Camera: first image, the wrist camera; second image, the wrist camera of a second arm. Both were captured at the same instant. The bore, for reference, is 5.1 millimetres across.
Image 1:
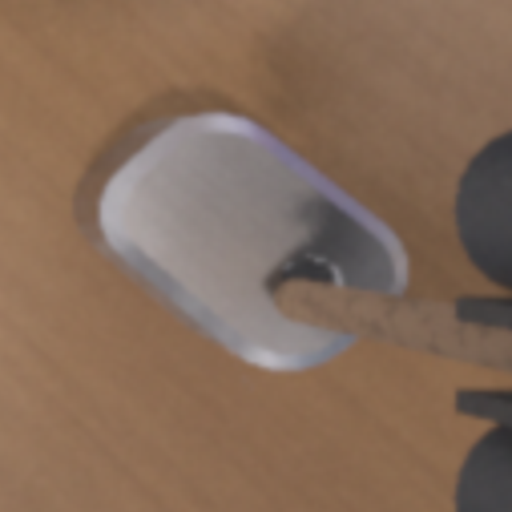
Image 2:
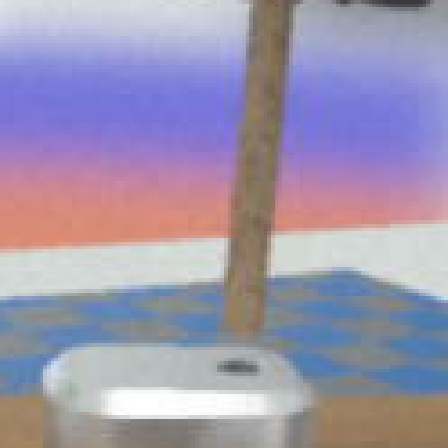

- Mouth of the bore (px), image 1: x=310, y=281
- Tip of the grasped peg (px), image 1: x=299, y=301
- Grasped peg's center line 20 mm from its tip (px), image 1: x=412, y=323
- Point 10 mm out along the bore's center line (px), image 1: x=349, y=292
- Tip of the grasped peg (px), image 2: x=240, y=332
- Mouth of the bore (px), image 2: x=238, y=366
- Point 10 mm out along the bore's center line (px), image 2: x=244, y=281
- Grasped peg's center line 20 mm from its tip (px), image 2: x=258, y=150
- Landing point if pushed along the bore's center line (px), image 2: x=237, y=375
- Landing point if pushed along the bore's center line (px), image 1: x=282, y=295
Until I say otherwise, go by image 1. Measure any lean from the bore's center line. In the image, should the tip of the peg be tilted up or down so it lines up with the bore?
up
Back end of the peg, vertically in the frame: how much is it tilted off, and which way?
4°, up
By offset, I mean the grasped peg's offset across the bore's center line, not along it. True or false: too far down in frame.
True
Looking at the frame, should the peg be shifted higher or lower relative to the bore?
Higher
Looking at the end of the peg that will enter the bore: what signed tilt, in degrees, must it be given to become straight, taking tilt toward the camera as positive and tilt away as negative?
-5°
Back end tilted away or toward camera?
away
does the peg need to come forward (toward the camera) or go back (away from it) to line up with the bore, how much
back, 2 mm
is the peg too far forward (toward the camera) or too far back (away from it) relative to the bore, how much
too far forward, 2 mm
